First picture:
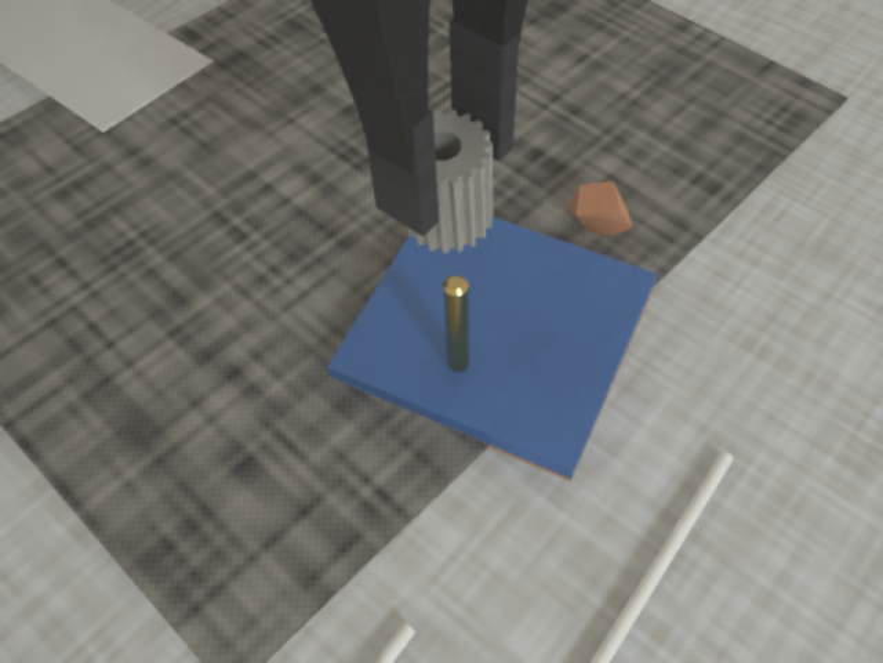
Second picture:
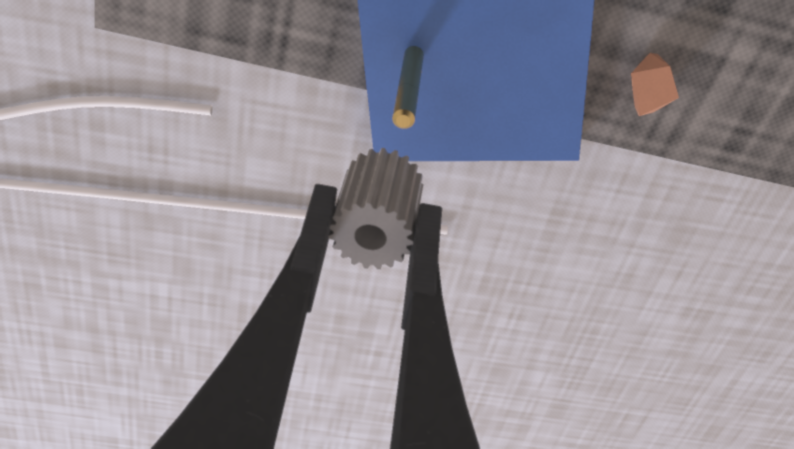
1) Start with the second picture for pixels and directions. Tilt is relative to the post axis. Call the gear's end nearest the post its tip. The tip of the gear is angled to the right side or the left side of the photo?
It is angled to the right side.
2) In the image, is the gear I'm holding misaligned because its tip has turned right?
Yes
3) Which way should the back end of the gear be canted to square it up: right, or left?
It should be canted right.
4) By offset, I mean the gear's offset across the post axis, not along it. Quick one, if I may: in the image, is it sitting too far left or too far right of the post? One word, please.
left
